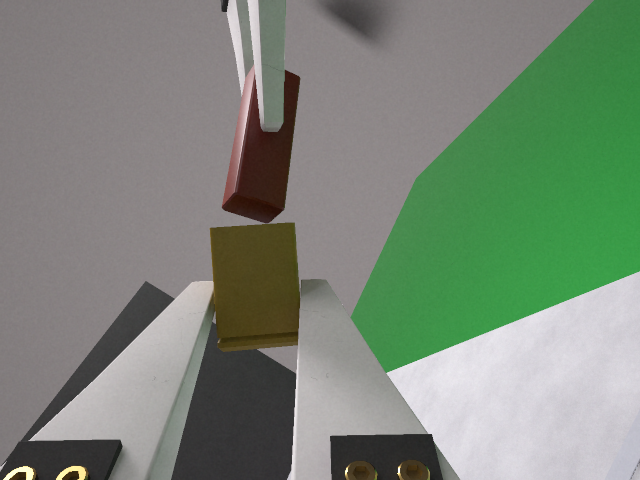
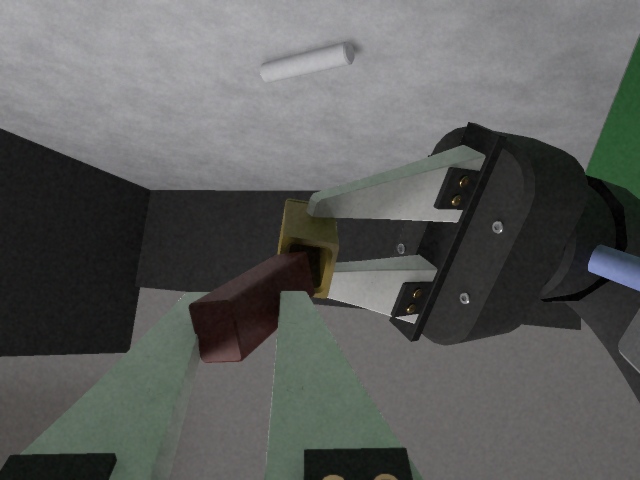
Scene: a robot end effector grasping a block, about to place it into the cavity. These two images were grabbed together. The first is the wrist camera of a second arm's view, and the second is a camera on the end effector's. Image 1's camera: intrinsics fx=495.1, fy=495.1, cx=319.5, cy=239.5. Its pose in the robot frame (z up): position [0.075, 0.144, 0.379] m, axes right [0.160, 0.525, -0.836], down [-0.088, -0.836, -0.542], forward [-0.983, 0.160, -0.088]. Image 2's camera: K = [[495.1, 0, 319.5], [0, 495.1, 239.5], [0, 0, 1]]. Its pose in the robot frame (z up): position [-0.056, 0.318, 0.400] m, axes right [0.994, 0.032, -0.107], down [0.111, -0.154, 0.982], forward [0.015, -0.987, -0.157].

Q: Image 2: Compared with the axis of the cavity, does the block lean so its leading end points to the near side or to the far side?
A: far side
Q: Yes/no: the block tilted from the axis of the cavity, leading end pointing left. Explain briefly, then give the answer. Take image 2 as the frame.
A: Leading end at [294, 275]
30 mm back along its center line: [250, 307]
If it were straight, that would be at [292, 336]
The difference has a component of 42.5 px left
At about 3.87 px/mm, that's 42.5 / 3.87 = 11.0 mm
Its back end leans asin(11.0 / 30) = 22° that way, so its leading end points right
Final answer: no
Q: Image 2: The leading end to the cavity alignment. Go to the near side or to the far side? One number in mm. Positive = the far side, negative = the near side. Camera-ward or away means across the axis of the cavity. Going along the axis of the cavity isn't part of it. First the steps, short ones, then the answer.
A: Image 2: leading end at [294, 275], cavity at [305, 268]
Image 1: leading end at [252, 209], cavity at [253, 226]
Let g be the gap along the axis, d the offset away from image 2's camera, and s the offset to the right in image 2
s ≈ -3.5 mm
In image 2 it looks 2.1 mm out along the axis: 0.52 g + 0.85 d + 0.02 s = 2.1
In image 1 it looks 4.6 mm out along the axis: 1.0 g + 0.01 d + 0.05 s = 4.6
Solving: g = 4.8 mm, d = -0.4 mm
Final answer: 0.4
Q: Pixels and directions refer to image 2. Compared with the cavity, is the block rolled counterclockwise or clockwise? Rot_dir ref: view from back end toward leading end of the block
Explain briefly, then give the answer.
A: Across its leading end, its midline runs from [290, 254] to [298, 296]
Matched to the cavity, that would run from [298, 255] to [290, 294]
So it's rolled about 25° counterclockwise
Final answer: counterclockwise
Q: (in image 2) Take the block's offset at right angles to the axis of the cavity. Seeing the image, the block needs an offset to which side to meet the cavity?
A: The right
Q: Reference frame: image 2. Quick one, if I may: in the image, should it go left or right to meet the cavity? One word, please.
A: right
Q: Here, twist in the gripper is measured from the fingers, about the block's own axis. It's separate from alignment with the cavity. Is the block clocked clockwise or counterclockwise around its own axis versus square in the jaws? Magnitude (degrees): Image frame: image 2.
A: counterclockwise, 11°
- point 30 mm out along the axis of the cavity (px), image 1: [246, 114]
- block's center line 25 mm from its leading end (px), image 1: [264, 135]
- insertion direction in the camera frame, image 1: [0.07, 1.00, -0.01]
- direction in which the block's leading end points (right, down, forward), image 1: [-0.08, 0.90, -0.42]
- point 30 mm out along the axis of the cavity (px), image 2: [305, 326]
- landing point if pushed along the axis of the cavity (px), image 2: [294, 267]
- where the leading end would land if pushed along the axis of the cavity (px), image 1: [253, 227]
